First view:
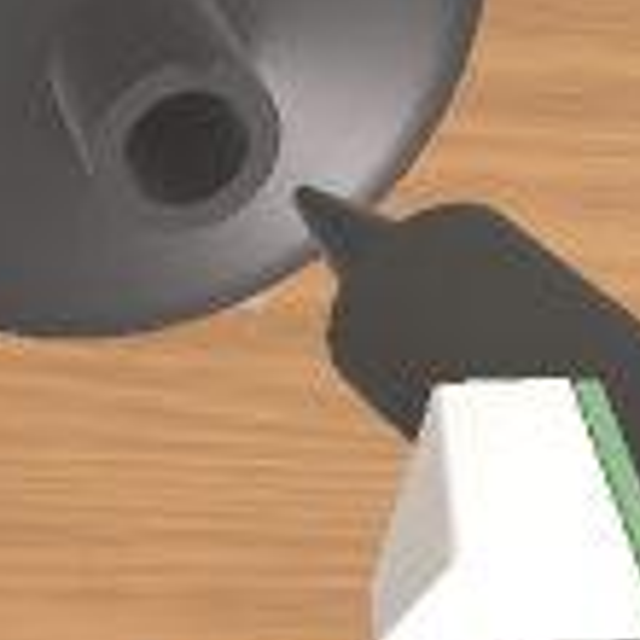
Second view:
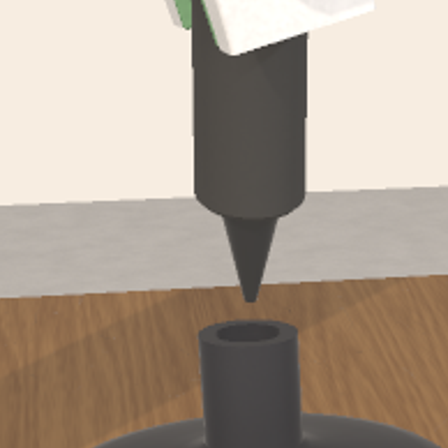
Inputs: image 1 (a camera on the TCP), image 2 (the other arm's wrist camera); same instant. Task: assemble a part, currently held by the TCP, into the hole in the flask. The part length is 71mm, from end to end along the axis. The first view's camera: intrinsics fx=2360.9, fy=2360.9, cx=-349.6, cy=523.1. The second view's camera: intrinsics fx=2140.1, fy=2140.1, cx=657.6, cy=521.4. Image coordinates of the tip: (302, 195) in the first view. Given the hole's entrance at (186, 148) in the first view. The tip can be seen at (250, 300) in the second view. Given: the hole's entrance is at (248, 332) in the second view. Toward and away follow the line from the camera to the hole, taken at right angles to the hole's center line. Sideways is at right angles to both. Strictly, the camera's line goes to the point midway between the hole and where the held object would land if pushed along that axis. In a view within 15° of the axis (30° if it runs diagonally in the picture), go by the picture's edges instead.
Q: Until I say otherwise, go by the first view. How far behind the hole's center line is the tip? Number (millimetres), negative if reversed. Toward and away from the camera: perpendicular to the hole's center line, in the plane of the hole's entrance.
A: +4.3
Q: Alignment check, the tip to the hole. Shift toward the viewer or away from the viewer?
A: Toward
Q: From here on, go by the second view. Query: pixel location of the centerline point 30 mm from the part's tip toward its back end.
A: (250, 100)
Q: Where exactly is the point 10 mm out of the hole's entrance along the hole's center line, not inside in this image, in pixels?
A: (244, 265)
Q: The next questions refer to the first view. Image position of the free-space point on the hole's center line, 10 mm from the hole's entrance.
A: (220, 211)
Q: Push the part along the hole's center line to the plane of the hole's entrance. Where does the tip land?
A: (277, 153)
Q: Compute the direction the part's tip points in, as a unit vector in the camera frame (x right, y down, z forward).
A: [-0.29, -0.55, 0.79]
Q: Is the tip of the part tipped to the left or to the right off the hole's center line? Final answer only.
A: Left
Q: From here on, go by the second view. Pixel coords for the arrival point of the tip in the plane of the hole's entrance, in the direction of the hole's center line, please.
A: (253, 346)
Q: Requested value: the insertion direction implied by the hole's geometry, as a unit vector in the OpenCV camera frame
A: [-0.01, 0.93, 0.36]
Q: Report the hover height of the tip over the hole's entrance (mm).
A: 6.8 mm
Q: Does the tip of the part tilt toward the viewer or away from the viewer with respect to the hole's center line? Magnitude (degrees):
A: Away, 13.4°
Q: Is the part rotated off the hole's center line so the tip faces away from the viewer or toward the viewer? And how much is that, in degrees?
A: Away, 13.4°
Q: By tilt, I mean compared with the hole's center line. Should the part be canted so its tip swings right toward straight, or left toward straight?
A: Right
